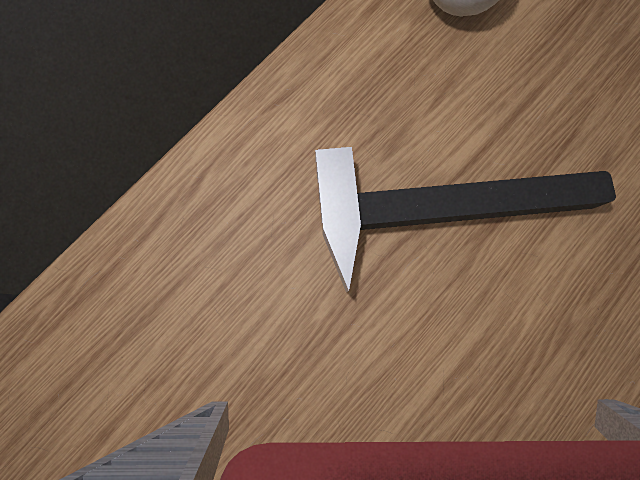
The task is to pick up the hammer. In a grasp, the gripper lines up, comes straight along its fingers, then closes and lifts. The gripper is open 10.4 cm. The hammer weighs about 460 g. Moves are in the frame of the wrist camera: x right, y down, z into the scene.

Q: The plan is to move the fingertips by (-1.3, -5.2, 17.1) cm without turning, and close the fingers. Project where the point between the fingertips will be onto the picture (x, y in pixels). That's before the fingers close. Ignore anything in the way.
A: (338, 236)

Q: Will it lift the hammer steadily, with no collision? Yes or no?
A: Yes

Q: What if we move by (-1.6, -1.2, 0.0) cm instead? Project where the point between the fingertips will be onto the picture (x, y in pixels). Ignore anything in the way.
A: (355, 371)

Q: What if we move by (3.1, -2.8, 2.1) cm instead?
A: (490, 301)

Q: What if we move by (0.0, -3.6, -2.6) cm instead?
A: (442, 301)

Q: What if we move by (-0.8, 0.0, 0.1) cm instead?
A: (384, 412)

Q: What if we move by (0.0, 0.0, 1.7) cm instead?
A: (400, 391)

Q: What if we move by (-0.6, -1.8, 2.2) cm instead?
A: (379, 331)

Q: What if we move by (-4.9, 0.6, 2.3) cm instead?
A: (253, 401)

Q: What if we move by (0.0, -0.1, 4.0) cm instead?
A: (387, 364)
